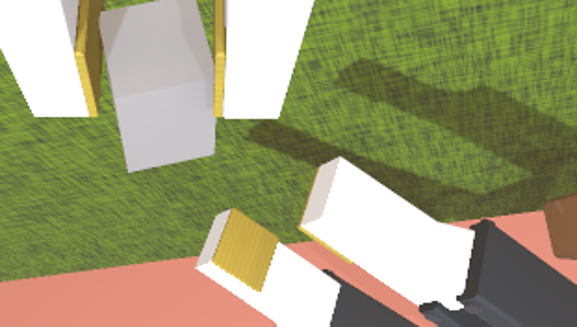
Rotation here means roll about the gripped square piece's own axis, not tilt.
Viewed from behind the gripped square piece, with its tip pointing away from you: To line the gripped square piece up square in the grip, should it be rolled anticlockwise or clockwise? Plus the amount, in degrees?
Clockwise, 14°
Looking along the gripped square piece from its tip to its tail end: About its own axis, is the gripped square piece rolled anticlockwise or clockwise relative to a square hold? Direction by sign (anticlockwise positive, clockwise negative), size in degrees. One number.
-14
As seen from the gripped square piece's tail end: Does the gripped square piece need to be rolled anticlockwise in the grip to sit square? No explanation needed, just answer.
No
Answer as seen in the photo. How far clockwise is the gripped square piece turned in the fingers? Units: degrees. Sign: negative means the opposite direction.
-14
